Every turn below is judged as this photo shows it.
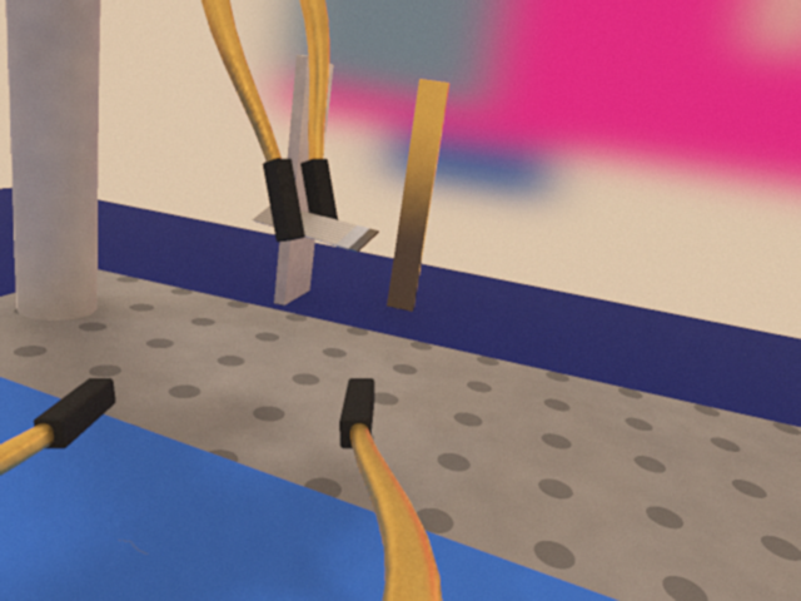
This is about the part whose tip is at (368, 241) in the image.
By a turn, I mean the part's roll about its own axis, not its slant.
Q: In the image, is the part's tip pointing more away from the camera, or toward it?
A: Toward
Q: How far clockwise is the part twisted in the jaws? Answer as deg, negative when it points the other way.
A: -31
